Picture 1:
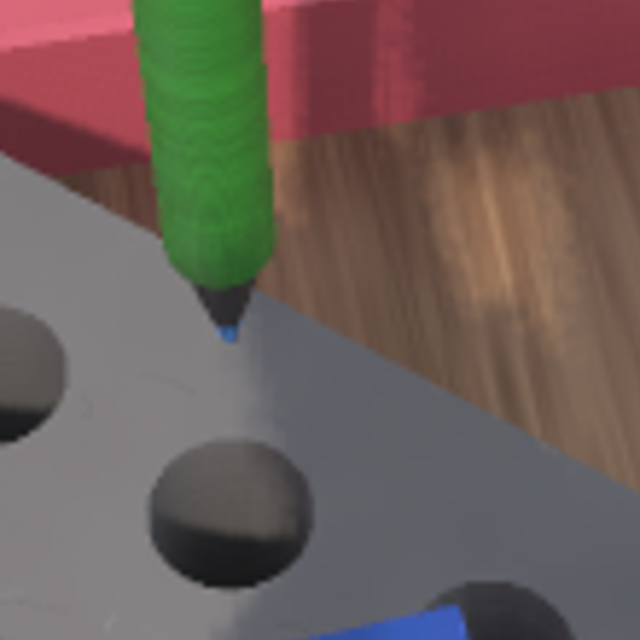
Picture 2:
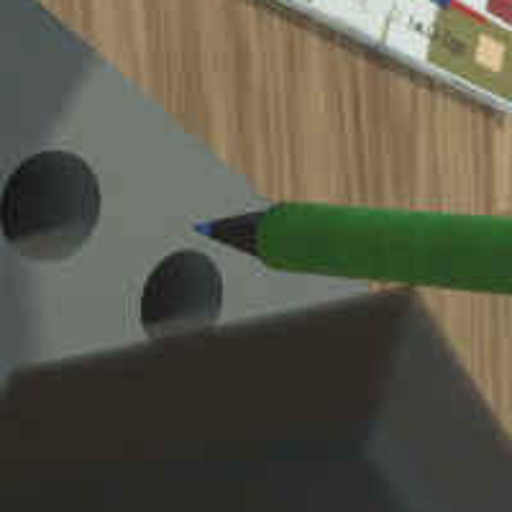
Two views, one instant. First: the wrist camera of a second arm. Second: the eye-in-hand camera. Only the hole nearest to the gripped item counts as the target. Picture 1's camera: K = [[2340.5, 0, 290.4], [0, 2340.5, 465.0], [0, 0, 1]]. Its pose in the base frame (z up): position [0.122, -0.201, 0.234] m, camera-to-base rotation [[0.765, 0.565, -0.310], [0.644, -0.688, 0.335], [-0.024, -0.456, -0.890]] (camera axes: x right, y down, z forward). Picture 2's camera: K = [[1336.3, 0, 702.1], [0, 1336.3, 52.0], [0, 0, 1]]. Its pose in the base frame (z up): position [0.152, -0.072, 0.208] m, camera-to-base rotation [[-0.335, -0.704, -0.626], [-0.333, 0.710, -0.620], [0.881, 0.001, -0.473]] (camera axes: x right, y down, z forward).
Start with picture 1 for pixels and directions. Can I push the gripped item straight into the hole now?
Yes. It's lined up and straight, so guide it straight in.
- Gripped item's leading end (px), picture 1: [229, 340]
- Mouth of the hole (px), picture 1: [230, 512]
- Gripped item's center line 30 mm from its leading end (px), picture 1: [207, 111]
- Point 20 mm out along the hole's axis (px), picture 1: [219, 404]
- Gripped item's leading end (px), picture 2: [195, 227]
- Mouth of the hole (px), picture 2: [52, 206]
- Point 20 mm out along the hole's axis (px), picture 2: [156, 214]
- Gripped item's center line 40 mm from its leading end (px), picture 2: [457, 251]
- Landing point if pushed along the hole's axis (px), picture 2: [43, 214]
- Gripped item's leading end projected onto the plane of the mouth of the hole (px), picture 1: [244, 502]
